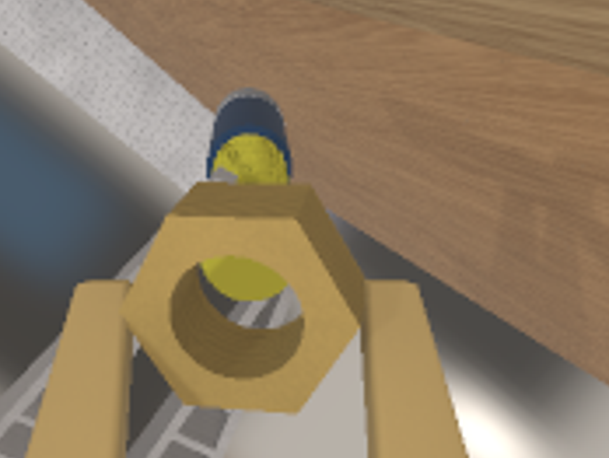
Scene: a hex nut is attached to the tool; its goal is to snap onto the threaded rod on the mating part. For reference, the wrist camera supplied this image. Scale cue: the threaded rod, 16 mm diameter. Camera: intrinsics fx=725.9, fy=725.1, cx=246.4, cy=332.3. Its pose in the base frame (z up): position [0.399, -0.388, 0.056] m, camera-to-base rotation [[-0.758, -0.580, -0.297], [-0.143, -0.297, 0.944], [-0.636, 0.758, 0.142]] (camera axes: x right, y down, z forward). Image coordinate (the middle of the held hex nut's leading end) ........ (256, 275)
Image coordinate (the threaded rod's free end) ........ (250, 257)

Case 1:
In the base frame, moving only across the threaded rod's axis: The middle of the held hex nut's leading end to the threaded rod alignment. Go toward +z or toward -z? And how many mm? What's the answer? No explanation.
2 mm +z
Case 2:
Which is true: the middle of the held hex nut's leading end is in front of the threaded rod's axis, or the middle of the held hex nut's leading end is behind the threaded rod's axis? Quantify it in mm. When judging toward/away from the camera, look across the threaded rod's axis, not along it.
2 mm in front
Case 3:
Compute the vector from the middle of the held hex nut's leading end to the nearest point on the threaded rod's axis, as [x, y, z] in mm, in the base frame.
[-1.0, 0.5, 2.3]
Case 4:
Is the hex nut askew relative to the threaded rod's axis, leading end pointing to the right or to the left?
right
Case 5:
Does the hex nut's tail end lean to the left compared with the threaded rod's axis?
yes
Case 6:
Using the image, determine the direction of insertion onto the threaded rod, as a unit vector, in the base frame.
[0.00, 0.98, -0.22]
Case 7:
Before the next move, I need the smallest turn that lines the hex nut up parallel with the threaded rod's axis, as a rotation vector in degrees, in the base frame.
[8, -2, -8]
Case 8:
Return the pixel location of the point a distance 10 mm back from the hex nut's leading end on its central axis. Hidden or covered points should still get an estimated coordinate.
(241, 307)
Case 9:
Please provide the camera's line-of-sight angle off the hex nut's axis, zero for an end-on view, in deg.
26
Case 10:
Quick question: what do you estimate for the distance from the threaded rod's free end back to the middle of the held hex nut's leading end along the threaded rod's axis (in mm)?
13
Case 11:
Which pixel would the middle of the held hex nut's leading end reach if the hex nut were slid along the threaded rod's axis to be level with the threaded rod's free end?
(255, 242)
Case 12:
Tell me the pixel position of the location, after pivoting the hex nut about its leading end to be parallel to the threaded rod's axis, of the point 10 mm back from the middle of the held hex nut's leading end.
(257, 306)
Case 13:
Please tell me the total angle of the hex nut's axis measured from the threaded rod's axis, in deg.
11
